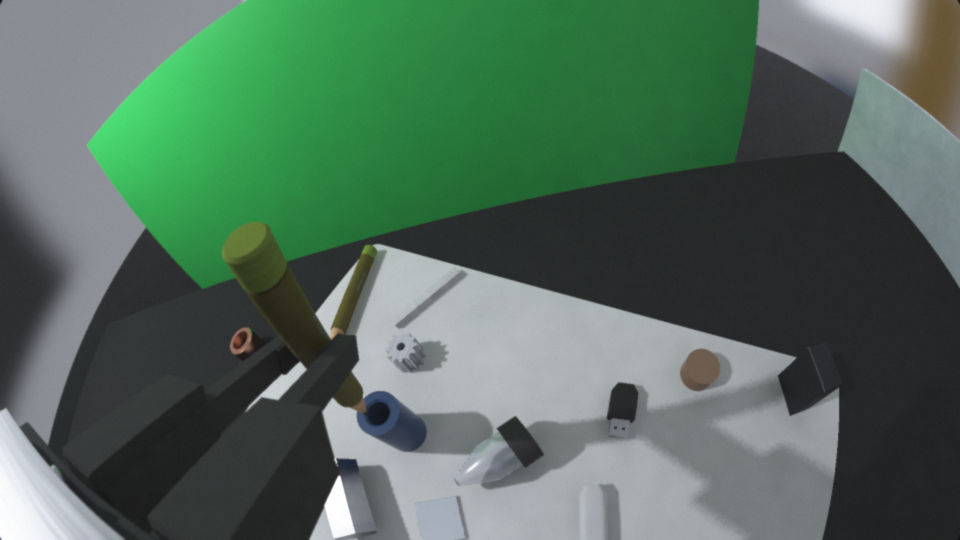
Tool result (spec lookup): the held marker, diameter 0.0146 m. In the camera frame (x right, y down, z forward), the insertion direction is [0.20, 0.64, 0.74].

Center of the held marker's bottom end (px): [366, 414]
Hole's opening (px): [377, 412]
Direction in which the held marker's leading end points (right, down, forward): [-0.04, 0.66, 0.75]
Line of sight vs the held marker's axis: 23 deg
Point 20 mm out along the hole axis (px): [360, 401]
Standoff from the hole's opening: 13.2 mm
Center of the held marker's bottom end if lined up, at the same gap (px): [366, 405]
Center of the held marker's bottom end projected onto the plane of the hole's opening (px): [376, 420]
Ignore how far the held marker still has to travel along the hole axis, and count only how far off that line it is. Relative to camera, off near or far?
Near
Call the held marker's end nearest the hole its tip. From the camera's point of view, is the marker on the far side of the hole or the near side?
The near side
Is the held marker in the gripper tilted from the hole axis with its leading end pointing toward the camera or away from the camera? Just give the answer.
Away
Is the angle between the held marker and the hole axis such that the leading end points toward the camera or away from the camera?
Away
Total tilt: 14 deg
